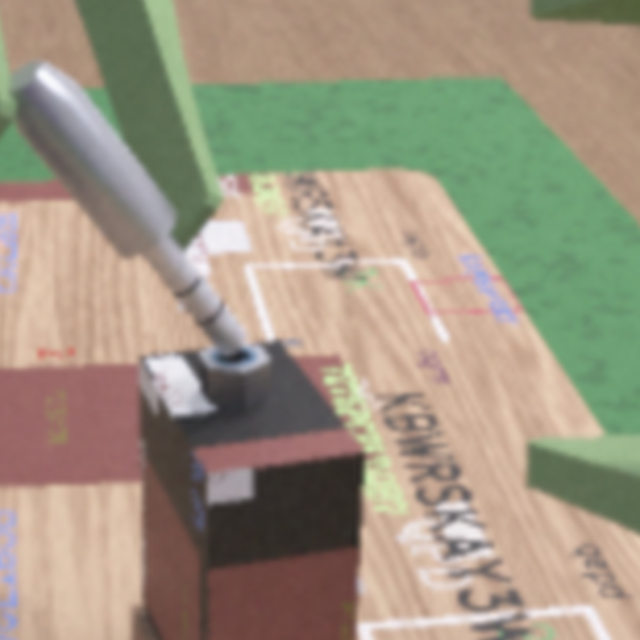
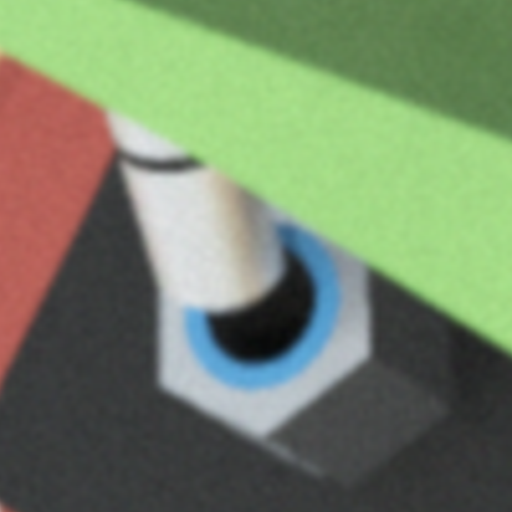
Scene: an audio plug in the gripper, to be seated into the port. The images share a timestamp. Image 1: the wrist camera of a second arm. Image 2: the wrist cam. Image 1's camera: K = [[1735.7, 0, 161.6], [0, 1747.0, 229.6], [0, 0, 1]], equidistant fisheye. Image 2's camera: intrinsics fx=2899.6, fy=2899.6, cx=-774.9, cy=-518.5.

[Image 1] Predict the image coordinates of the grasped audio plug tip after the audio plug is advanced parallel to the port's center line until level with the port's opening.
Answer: (235, 357)

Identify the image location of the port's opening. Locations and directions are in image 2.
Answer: (260, 304)

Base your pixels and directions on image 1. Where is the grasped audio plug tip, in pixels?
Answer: (235, 345)

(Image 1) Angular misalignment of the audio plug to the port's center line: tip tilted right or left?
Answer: Right

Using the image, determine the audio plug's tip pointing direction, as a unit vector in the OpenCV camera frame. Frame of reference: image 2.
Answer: [0.34, 0.90, 0.26]

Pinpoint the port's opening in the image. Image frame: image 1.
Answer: (234, 356)

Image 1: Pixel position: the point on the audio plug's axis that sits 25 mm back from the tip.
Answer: (161, 252)

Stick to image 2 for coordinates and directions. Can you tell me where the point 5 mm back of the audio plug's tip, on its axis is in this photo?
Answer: (200, 203)

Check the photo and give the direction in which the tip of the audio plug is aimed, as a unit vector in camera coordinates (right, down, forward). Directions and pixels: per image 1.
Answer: [0.55, 0.70, 0.45]

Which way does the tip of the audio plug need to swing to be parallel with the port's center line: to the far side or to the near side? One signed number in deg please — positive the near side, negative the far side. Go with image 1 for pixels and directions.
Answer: 13

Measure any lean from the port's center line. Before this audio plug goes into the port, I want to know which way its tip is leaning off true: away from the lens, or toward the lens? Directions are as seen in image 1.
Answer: Away from the lens

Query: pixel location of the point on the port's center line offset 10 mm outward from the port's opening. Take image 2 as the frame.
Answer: (146, 231)

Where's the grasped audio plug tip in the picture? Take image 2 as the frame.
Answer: (225, 284)

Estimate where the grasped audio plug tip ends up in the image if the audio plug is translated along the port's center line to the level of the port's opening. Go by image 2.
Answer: (251, 301)

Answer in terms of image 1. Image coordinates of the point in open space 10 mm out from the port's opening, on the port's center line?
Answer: (234, 307)
